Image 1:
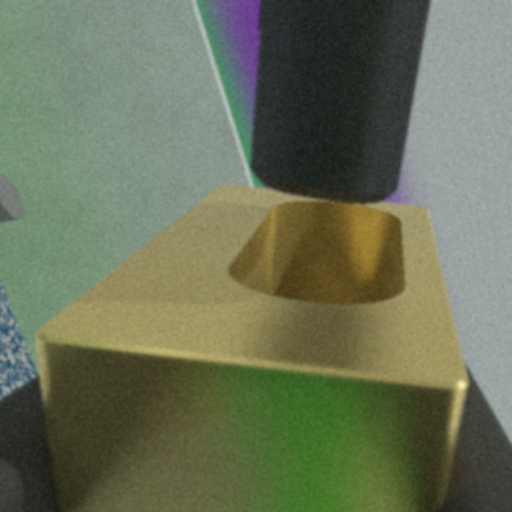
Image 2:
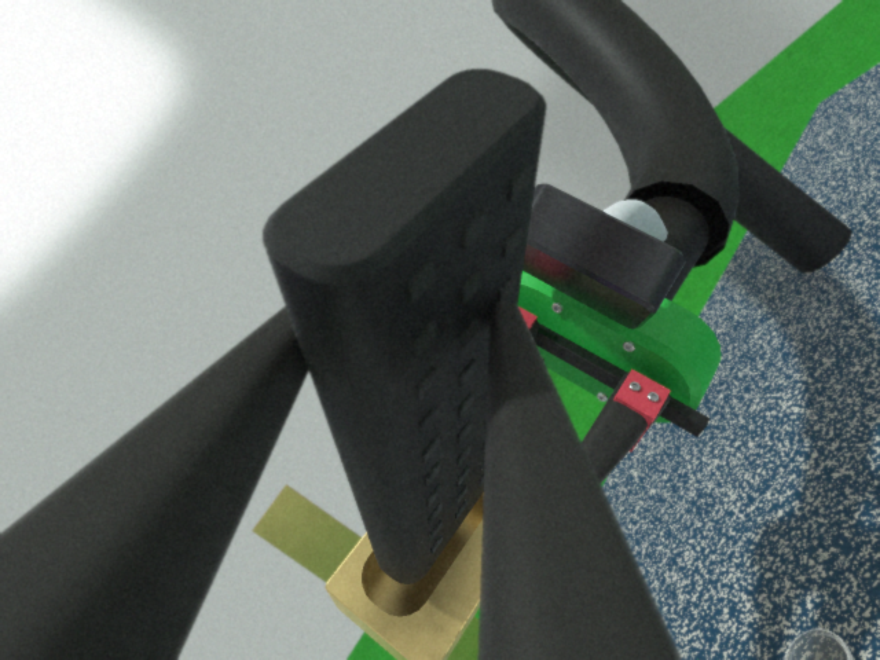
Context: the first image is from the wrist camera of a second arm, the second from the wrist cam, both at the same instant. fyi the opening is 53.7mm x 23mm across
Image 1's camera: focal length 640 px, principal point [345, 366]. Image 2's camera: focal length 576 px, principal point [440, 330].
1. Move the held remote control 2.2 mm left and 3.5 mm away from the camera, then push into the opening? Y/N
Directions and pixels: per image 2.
No. That move goes the wrong way. Tilt the held remote control's rear end 2° right, pivoting on its tip. Move the held remote control 2.2 mm left and 3.5 mm towards the camera. Then guide it straight in.

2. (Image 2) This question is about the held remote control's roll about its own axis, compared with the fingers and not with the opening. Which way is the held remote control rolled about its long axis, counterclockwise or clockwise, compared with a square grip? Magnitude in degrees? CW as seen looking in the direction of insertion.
clockwise, 30°
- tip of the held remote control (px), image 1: [334, 166]
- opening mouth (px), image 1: [328, 240]
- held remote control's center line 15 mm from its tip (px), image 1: [349, 47]
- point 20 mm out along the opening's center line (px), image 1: [341, 100]
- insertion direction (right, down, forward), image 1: [-0.10, 0.89, 0.45]
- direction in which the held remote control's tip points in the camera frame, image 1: [-0.14, 0.89, 0.44]
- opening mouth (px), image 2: [429, 534]
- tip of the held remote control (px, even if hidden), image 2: [436, 512]
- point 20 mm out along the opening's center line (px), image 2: [429, 514]
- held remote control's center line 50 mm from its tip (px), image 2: [433, 441]
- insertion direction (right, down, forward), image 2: [-0.02, 0.58, 0.81]
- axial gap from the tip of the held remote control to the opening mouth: 11.7 mm
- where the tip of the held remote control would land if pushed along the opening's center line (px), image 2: [436, 523]
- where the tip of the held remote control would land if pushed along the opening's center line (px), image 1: [327, 247]

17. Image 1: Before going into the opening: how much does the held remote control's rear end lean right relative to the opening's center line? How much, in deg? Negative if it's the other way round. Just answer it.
3

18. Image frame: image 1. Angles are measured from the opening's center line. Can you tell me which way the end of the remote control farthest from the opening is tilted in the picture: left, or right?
Right
